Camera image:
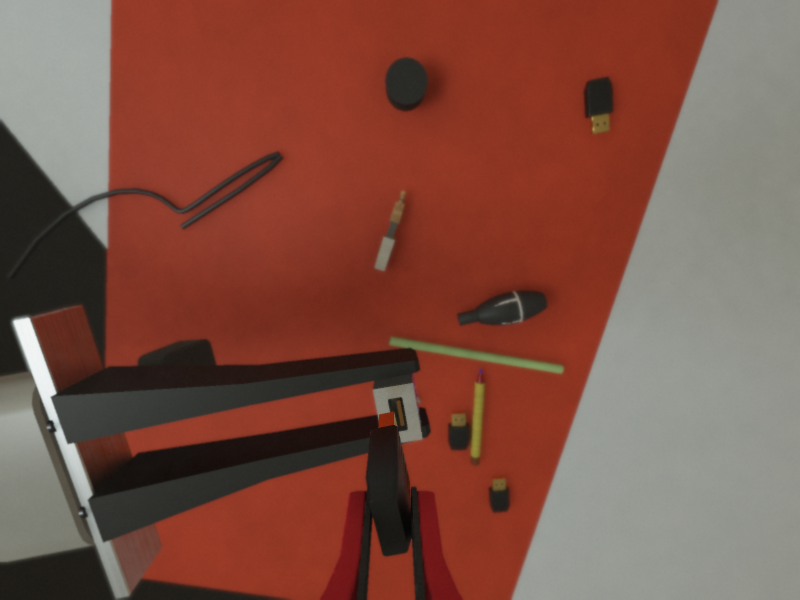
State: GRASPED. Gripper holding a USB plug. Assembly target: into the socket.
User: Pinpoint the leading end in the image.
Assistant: (390,430)
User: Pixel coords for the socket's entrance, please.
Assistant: (397,414)
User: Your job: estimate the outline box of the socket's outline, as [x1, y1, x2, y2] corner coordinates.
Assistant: [387, 396, 408, 432]
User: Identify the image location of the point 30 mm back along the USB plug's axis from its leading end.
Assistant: (389,505)
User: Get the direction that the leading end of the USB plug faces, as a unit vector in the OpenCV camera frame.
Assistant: [-0.02, -0.23, 0.97]
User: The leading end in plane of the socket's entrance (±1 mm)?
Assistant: No
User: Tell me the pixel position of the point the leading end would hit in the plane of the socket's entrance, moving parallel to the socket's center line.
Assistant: (391,400)
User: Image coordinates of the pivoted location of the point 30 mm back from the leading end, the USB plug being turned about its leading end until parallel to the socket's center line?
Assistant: (388,500)
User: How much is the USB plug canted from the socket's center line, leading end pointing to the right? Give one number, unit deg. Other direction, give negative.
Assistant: -0.6
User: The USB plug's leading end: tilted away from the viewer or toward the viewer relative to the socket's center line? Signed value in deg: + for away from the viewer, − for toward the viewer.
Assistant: -2.6
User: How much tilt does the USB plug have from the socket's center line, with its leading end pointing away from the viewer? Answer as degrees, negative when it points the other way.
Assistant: -2.6
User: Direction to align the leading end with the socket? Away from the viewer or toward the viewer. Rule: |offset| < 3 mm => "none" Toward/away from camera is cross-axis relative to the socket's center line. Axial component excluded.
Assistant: Away
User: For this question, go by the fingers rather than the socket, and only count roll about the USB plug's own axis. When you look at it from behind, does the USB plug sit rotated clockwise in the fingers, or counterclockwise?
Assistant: counterclockwise
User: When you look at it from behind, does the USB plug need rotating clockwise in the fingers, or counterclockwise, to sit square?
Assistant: clockwise
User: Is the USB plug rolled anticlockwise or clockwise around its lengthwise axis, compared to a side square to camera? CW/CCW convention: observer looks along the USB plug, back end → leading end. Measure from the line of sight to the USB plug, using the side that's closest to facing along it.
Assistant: Anticlockwise
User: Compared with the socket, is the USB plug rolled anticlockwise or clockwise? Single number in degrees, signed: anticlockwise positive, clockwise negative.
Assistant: 1.7
